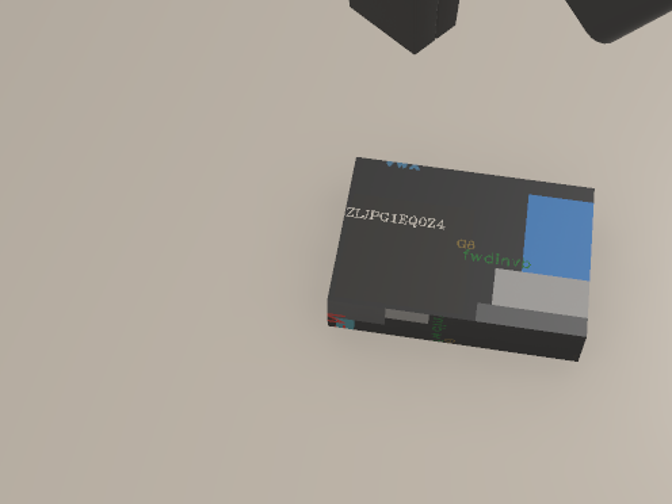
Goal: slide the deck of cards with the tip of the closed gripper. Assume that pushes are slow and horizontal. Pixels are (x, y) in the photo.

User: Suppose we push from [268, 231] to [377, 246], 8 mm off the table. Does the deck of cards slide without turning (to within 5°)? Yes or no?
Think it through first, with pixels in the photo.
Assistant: In the photo, it goes mostly right.
The center of mass is at [463, 255].
The push's line passes through the center of mass.
Pushing right, through the center of mass, slides it with almost no turn.
Answer: Yes
